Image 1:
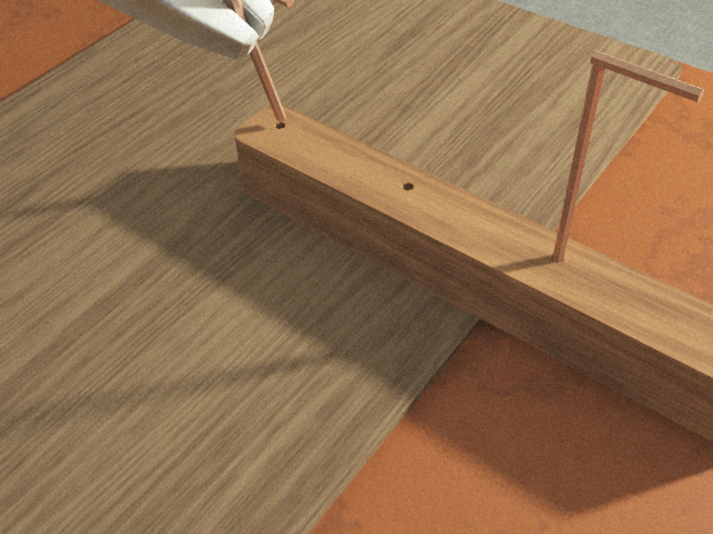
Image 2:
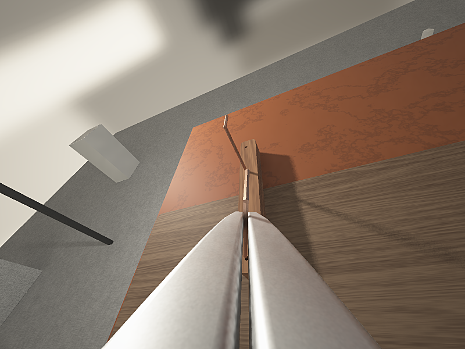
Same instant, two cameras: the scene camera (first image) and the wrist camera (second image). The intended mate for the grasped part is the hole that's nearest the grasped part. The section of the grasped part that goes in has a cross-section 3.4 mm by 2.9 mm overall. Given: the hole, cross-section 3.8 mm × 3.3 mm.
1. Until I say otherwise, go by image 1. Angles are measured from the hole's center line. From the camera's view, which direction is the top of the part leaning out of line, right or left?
Left
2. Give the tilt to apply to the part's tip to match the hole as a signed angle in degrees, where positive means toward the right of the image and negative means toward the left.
-10°
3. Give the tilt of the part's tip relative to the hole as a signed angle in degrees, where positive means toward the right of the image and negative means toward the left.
+10°
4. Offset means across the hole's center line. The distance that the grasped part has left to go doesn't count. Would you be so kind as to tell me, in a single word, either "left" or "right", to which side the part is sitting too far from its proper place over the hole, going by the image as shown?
right
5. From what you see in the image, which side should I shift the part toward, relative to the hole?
The left
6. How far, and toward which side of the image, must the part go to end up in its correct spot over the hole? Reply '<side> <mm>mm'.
left 0.7mm
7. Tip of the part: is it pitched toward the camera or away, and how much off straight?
Away, 17°
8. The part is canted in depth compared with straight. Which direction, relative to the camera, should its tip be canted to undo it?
Toward the camera
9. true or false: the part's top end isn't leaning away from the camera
true
